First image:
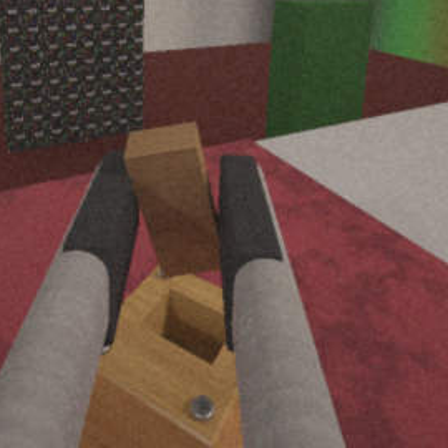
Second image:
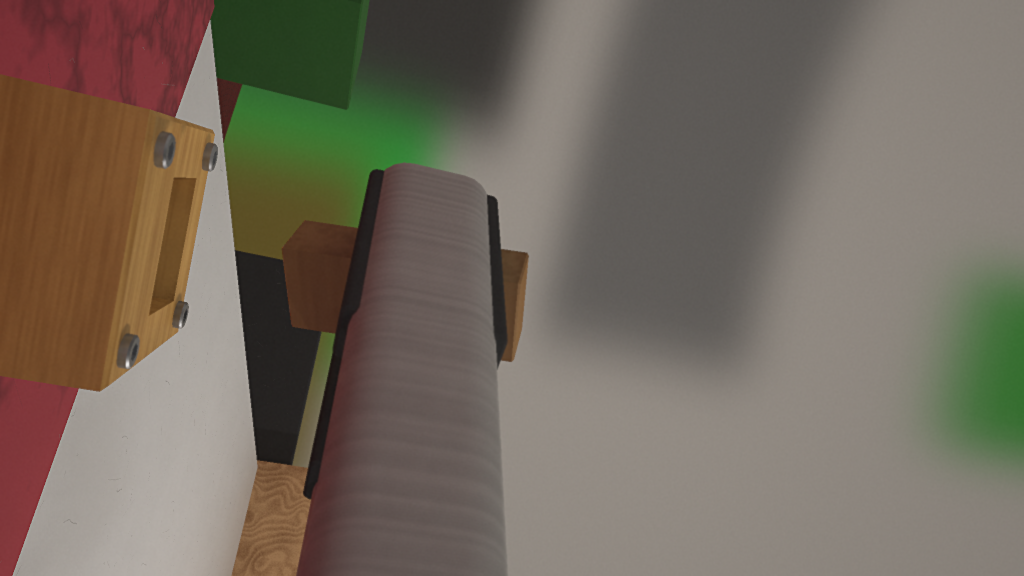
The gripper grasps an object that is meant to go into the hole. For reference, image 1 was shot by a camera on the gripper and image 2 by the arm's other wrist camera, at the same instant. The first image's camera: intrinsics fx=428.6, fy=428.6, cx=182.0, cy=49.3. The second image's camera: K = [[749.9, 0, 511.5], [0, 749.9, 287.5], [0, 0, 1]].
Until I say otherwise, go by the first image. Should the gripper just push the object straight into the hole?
Not yet. Tilt the object's back end 12.5 deg to the right and 13.1 deg away from the viewer, pivoting on its tip. Roll it 29.1 deg clockwise, as seen from its back end. Then push it straight in.
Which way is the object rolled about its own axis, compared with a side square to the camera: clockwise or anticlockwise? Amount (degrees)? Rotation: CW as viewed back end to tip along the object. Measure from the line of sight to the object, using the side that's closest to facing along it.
clockwise, 12.9 deg
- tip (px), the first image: [194, 258]
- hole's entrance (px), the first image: [188, 322]
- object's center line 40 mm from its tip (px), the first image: [163, 150]
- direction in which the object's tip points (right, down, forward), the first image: [0.21, 0.89, 0.41]
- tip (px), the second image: [296, 273]
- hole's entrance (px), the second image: [173, 243]
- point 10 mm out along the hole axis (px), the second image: [230, 254]
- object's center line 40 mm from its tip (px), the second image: [502, 305]
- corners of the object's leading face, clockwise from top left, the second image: [303, 219], [311, 296], [290, 326], [280, 247]
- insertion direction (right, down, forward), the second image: [-0.96, -0.20, -0.21]
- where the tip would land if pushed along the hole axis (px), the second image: [173, 248]
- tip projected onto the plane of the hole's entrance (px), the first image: [192, 323]
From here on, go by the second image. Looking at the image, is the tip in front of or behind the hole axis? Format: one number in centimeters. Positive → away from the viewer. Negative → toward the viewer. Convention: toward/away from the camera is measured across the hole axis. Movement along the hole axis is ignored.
0.05
